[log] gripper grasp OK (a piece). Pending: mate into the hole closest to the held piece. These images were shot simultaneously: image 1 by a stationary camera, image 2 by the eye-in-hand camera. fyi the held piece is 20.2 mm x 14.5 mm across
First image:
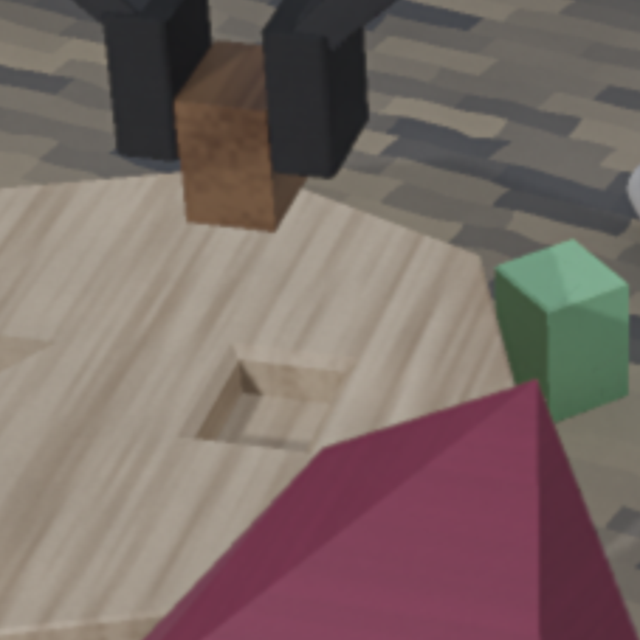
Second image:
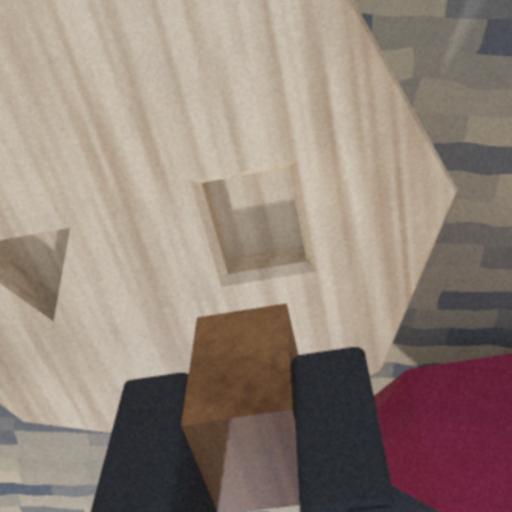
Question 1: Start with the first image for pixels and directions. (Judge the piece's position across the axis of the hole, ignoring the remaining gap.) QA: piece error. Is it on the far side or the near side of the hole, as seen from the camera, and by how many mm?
Near side, 0.9 mm
